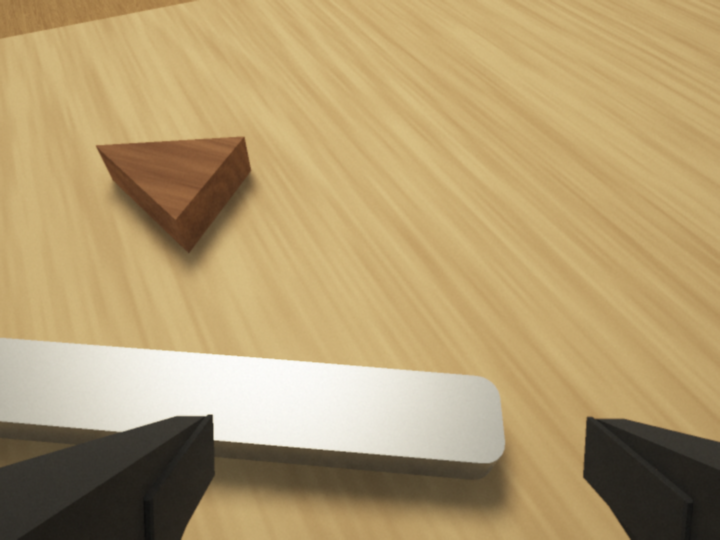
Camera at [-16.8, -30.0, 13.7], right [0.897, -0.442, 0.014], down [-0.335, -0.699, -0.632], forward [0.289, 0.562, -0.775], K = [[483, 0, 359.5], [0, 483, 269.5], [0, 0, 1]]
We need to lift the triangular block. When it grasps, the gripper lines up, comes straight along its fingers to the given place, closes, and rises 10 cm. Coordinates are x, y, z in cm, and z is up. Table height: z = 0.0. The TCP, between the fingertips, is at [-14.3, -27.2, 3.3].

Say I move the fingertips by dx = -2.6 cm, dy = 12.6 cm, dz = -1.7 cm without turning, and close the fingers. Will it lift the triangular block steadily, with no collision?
No
